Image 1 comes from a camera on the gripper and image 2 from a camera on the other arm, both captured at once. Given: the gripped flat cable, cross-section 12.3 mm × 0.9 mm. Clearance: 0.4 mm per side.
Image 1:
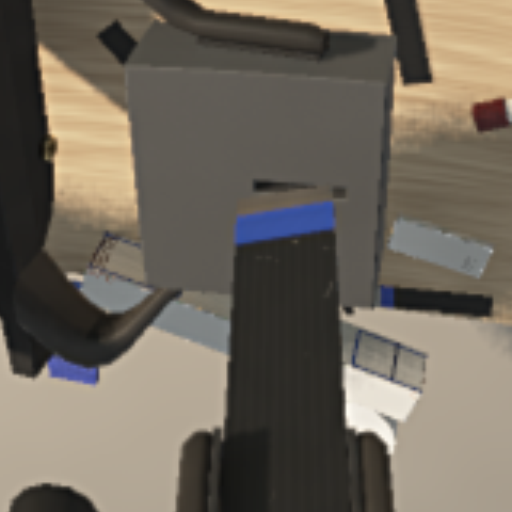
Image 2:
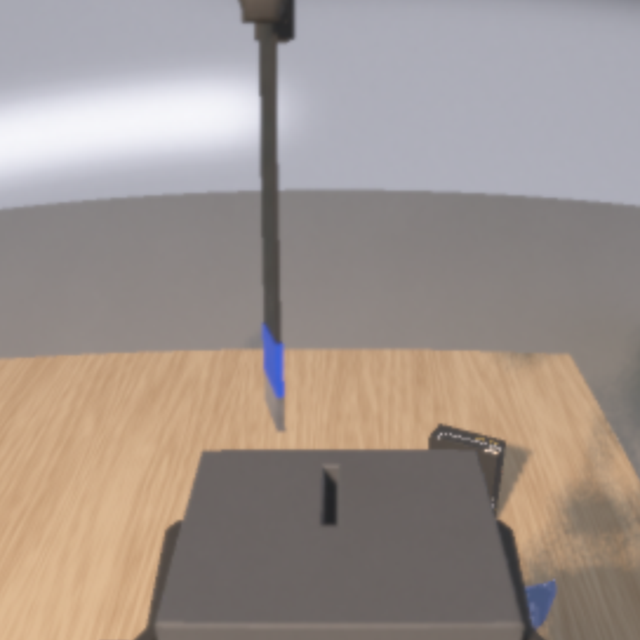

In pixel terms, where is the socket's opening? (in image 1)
(300, 190)

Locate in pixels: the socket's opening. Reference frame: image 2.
(330, 493)

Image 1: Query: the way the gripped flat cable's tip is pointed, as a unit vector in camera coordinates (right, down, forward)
[0.00, -0.72, 0.70]

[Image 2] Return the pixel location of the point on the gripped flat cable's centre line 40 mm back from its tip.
(267, 69)

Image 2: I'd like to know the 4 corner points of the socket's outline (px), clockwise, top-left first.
(324, 466), (337, 466), (337, 524), (322, 524)

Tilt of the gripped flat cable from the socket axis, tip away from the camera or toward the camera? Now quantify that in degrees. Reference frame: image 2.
Toward, 9°

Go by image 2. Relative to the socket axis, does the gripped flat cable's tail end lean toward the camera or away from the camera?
Away

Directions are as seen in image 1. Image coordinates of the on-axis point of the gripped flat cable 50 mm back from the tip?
(284, 483)

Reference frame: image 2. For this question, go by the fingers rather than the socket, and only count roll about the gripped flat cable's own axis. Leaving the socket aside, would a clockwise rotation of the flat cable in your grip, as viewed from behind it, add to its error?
No

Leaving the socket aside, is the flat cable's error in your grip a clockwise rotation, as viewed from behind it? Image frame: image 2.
No

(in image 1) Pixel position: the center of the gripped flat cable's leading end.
(284, 194)

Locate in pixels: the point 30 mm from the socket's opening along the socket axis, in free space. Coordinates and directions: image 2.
(329, 263)

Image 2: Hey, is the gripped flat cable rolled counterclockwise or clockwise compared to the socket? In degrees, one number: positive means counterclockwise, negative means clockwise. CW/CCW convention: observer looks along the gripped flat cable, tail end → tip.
11

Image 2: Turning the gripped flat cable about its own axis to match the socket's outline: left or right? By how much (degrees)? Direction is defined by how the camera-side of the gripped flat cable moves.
Left, 11°

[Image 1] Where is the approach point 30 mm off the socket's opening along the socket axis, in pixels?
(262, 323)

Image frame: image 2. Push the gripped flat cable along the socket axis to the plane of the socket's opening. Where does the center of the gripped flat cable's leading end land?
(278, 495)

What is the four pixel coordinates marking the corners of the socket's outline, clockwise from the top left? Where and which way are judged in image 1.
(254, 181), (347, 189), (346, 200), (254, 192)

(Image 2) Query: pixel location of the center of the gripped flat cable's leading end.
(274, 414)

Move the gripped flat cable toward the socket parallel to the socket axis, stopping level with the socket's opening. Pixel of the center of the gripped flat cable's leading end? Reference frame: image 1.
(298, 150)
